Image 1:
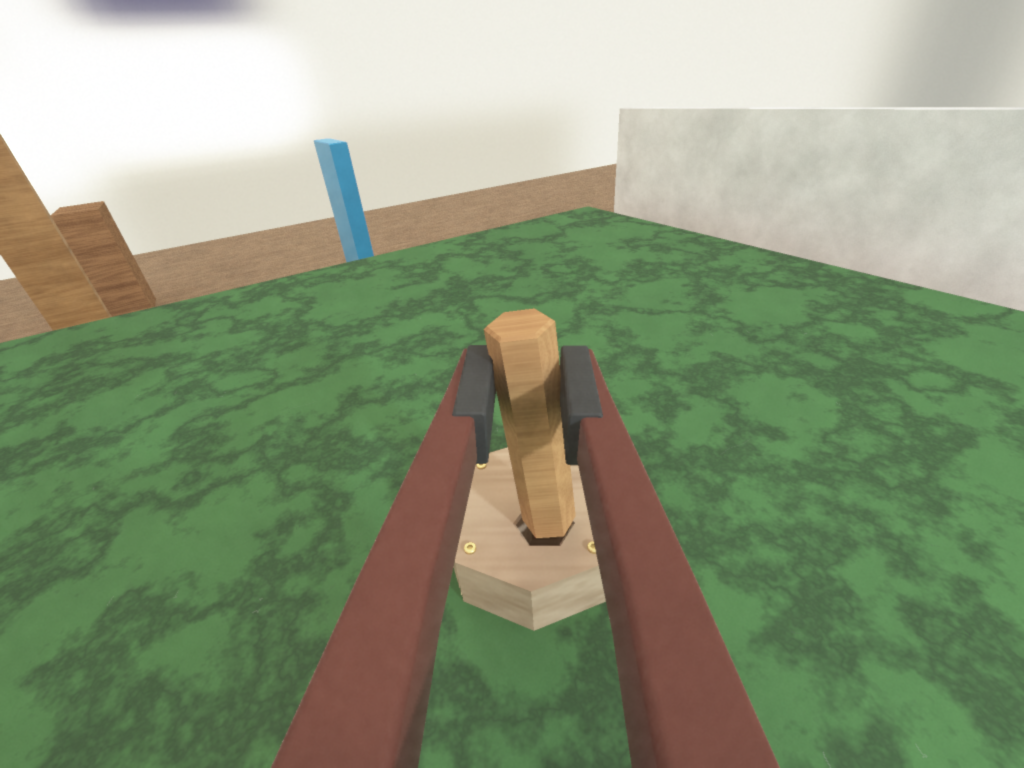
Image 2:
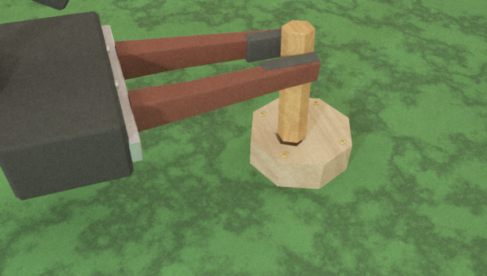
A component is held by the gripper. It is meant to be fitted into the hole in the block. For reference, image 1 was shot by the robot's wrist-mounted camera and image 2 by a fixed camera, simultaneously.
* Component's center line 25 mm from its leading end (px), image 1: [542, 476]
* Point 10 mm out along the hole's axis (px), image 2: [291, 125]
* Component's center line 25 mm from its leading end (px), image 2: [293, 108]
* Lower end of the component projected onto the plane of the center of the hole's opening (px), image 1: [549, 523]
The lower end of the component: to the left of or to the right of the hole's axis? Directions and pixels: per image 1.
Right
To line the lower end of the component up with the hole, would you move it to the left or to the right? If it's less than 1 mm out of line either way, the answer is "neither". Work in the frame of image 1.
Left
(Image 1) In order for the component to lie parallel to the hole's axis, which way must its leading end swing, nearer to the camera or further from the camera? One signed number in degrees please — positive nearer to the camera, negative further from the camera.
0.4
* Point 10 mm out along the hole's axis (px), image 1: [543, 506]
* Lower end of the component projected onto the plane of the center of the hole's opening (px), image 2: [291, 137]
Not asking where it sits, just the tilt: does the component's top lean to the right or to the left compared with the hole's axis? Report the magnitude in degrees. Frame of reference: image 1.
4.7 deg left
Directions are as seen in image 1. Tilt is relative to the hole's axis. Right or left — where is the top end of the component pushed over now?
It is pushed over to the left.
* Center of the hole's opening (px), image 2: [290, 135]
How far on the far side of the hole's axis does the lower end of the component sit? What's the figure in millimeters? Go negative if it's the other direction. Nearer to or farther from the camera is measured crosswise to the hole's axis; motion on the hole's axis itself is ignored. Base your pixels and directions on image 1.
-0.1
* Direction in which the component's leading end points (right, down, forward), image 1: [0.15, 0.82, 0.56]
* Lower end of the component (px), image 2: [291, 135]
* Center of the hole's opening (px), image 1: [543, 523]
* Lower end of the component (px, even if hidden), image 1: [549, 519]
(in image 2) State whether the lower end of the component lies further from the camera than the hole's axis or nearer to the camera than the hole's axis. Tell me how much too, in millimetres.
2.1 mm nearer
